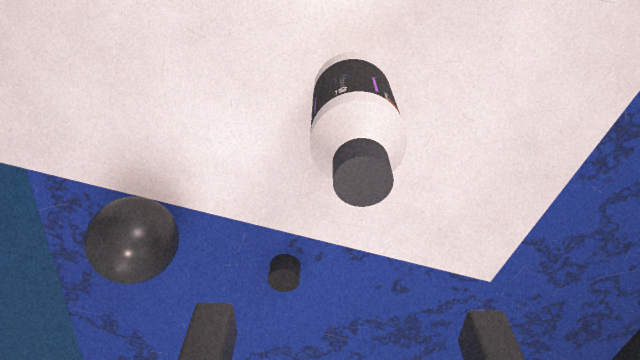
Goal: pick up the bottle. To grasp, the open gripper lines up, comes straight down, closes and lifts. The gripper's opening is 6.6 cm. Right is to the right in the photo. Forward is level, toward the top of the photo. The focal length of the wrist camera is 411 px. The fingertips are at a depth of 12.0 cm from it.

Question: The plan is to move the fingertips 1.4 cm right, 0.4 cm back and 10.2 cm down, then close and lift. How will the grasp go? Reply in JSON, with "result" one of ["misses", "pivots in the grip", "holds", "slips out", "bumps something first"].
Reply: {"result": "holds"}

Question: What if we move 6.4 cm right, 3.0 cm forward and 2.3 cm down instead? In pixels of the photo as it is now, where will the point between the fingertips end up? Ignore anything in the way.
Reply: (564, 195)

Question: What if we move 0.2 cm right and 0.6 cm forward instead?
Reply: (356, 308)

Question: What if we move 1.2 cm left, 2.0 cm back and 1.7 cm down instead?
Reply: (309, 317)

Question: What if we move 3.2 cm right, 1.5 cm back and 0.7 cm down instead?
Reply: (444, 336)

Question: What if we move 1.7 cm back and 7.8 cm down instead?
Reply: (340, 207)

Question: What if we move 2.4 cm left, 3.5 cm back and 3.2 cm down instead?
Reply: (282, 311)

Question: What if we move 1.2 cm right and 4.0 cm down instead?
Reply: (377, 233)
